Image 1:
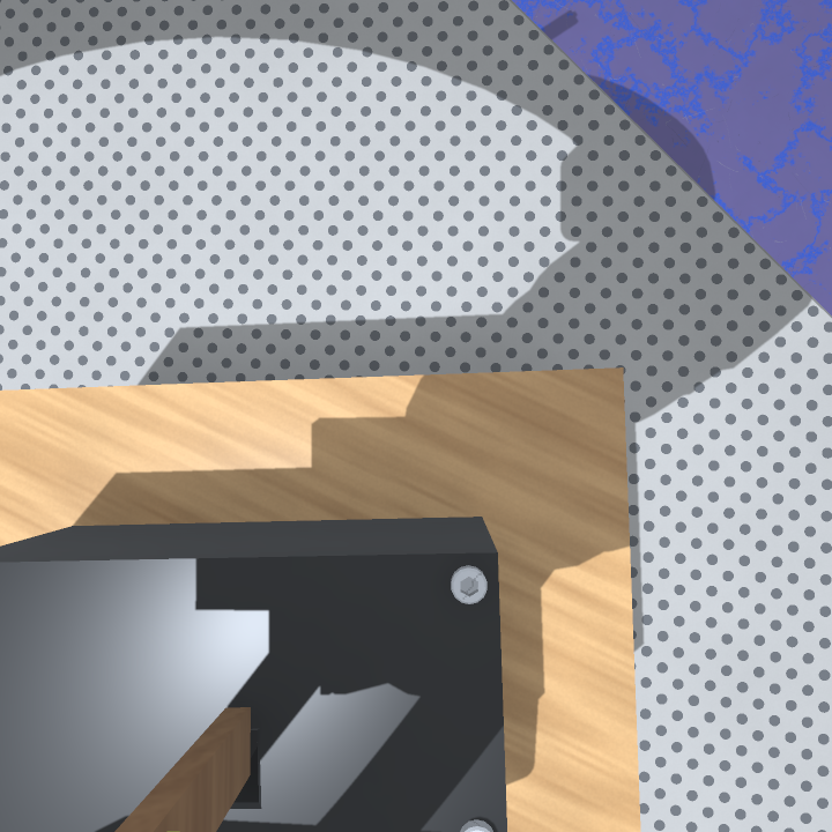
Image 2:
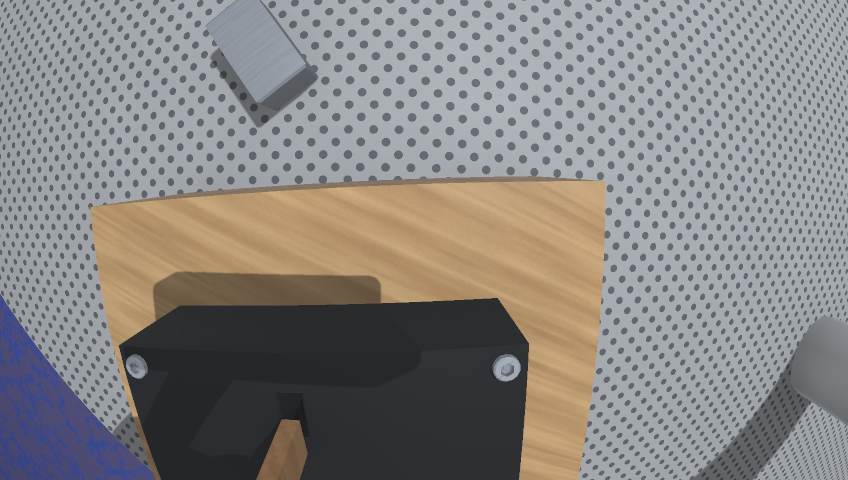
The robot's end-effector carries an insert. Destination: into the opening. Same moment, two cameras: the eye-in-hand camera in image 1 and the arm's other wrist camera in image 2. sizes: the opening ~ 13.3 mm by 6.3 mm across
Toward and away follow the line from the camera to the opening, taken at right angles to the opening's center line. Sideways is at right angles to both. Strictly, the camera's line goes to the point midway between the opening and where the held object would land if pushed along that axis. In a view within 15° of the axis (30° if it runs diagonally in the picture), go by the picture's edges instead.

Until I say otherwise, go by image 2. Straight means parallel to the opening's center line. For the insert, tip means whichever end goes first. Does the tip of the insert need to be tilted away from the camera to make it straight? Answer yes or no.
yes
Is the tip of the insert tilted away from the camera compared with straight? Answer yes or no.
no
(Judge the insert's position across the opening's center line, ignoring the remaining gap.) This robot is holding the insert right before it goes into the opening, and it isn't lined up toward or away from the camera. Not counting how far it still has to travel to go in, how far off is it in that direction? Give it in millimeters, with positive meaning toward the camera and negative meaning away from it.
-5.0 mm
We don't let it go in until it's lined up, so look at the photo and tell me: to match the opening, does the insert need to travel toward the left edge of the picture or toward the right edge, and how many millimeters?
Toward the left edge, 2.5 mm
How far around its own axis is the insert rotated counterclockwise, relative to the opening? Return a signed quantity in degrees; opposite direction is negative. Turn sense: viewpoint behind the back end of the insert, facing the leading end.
0
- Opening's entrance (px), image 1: (240, 768)
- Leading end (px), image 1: (237, 741)
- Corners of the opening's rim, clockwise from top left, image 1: (222, 732), (255, 732), (257, 805), (224, 804)
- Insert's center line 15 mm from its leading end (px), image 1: (205, 785)
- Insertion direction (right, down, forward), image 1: [0.05, 0.01, 1.00]
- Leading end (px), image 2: (294, 437)
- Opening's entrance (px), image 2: (292, 416)
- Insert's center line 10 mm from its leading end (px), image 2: (285, 464)
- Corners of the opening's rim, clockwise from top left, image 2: (276, 393), (300, 394), (308, 438), (285, 437)
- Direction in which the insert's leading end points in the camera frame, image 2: [0.00, -0.28, 0.96]
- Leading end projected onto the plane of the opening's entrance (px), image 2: (295, 434)
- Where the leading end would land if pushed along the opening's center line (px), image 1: (239, 738)
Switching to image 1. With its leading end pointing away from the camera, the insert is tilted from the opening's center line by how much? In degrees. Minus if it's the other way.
7
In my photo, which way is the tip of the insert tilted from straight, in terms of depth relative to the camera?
Away from the camera
